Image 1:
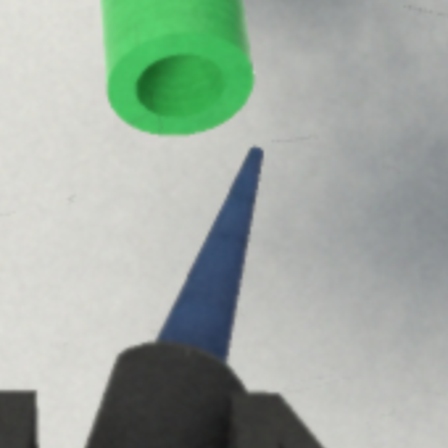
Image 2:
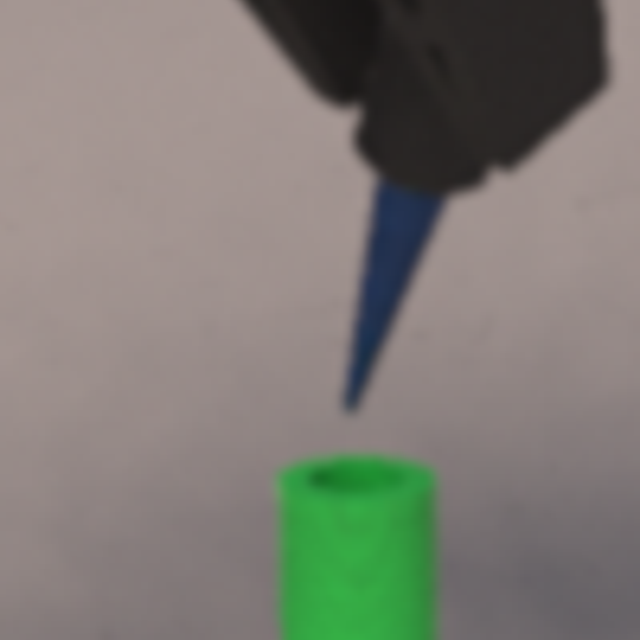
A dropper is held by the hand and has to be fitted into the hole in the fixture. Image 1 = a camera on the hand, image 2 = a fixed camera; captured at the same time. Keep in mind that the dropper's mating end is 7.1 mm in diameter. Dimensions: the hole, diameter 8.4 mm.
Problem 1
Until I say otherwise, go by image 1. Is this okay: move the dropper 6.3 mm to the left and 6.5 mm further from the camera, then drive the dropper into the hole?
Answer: Not yet. That move goes the wrong way. Swing the dropper's back end 20.3 degrees to the right, pivoting on its tip. Move the dropper 6.3 mm to the left and 6.5 mm nearer to the camera. Then guide it straight in.
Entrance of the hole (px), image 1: (180, 86)
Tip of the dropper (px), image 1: (256, 151)
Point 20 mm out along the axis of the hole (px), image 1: (198, 263)
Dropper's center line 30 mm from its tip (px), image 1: (169, 419)
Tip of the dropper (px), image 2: (348, 409)
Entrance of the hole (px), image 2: (356, 478)
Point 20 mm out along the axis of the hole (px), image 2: (351, 255)
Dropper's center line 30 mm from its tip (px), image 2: (431, 119)
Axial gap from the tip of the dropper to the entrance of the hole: 3.4 mm
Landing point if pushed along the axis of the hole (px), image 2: (349, 447)
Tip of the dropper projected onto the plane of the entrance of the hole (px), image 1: (252, 123)

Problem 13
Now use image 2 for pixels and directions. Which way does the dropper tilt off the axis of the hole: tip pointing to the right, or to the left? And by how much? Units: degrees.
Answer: Left, 14.4 degrees

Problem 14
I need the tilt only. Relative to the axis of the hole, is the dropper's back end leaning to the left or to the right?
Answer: Right
